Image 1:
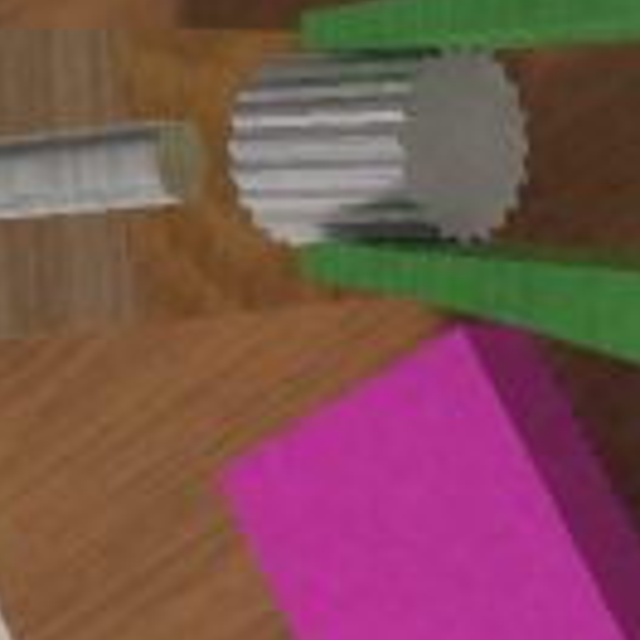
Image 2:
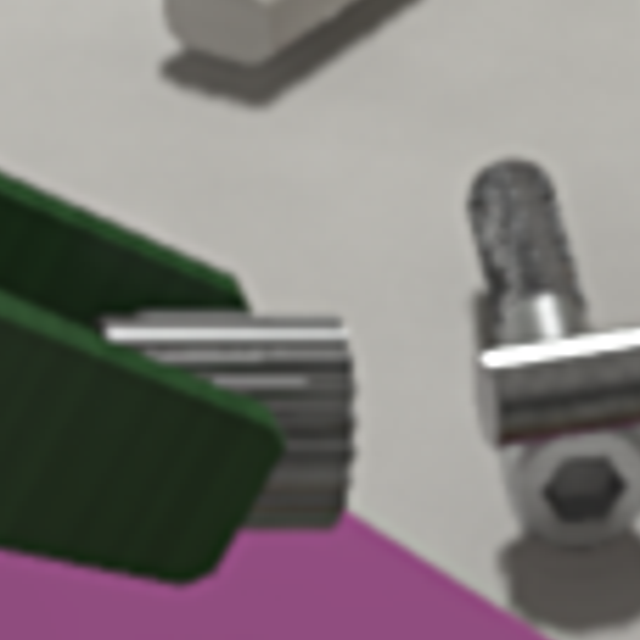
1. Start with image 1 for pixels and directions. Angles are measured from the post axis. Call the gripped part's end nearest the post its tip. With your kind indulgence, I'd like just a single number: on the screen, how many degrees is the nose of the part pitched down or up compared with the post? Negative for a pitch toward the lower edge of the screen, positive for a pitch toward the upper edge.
+3°
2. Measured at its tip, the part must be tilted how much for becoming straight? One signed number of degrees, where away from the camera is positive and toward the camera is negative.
-8°
